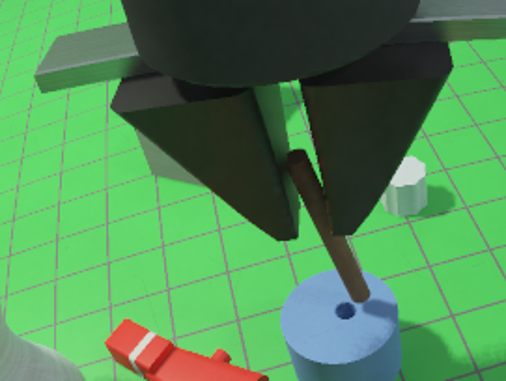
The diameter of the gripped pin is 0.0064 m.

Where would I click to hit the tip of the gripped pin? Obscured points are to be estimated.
(360, 295)
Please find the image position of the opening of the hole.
(345, 310)
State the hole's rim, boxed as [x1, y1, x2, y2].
[335, 302, 356, 318]
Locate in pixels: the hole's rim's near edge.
(347, 318)
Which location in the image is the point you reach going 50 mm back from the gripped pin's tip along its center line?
(306, 180)
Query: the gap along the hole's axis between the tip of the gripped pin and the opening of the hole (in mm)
5 mm
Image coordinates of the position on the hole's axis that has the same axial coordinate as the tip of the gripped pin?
(344, 300)
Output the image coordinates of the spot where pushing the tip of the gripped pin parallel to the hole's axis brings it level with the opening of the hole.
(362, 305)
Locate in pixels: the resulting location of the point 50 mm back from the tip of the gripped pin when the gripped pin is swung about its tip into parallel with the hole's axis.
(342, 174)
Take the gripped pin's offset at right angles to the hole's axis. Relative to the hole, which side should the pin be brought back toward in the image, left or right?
Left
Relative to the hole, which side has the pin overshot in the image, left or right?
Right
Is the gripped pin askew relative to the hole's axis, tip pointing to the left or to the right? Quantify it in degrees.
right, 11 deg
